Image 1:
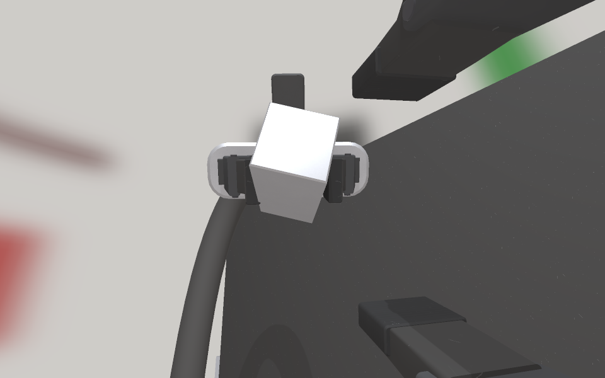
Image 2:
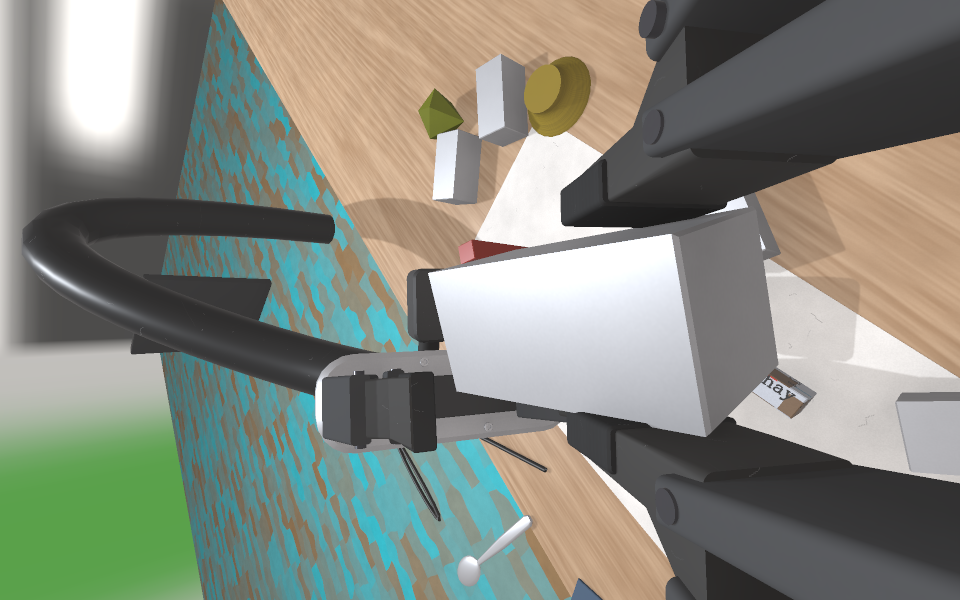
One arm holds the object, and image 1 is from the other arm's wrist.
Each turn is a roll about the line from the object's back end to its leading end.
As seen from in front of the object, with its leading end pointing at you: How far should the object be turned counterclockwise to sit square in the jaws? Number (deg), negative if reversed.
15.0
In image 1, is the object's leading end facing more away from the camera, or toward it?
Toward
